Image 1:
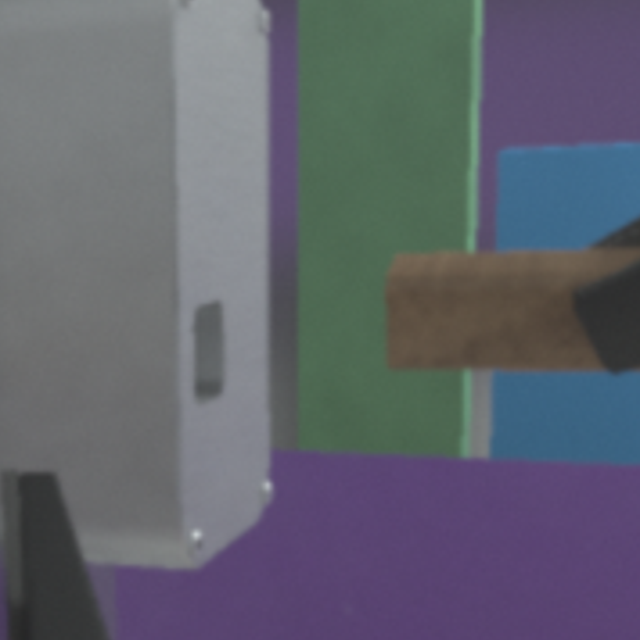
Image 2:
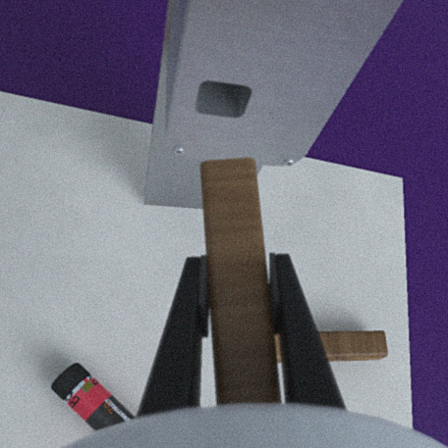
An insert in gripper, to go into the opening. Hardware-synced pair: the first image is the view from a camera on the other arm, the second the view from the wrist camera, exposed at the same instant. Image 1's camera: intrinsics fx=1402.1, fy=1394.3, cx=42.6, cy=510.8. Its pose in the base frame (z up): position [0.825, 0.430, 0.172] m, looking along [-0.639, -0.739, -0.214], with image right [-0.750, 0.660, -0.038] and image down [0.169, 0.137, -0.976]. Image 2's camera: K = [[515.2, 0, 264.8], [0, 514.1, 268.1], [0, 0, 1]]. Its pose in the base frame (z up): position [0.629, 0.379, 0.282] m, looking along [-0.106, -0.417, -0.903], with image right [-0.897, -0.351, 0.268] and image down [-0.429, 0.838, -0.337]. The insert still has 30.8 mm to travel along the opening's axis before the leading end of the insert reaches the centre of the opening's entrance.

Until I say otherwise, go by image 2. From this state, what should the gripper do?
Swing the insert's rear end 3.0° left, pivoting on its tip. Turn it 14.1° clockwise, as seen from its rear end. Move the insert 1.2 mm left and 6.8 mm away from the camera. Then guide it straight in.
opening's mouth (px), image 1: [209, 352]
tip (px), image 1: [393, 311]
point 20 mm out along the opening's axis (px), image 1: [326, 353]
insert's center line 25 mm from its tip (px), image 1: [559, 310]
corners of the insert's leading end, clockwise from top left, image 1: [398, 249], [400, 341], [387, 375], [385, 279]
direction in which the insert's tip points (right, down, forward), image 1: [-0.93, -0.04, 0.36]
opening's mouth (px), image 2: [222, 100]
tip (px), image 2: [228, 173]
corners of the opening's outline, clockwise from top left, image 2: [200, 79], [254, 86], [242, 119], [193, 112]
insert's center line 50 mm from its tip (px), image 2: [243, 343]
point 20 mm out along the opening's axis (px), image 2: [224, 153]
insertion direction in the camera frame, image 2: [-0.05, -0.94, 0.34]
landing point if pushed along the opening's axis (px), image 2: [226, 86]
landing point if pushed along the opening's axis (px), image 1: [208, 312]

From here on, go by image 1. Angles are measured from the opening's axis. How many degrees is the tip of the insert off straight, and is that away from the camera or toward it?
3.1°, toward the camera

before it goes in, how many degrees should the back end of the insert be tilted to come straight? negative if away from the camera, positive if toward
+3.1°
